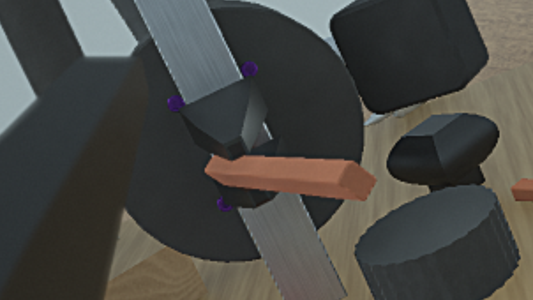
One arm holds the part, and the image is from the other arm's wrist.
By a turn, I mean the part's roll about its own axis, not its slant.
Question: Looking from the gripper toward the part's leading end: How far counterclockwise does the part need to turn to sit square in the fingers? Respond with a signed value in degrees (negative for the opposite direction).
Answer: 29.1
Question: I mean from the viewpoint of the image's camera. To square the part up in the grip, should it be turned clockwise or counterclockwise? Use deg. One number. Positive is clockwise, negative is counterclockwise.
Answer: 29.1
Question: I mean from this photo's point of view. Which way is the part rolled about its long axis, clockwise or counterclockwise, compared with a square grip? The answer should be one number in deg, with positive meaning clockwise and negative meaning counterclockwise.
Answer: -29.1
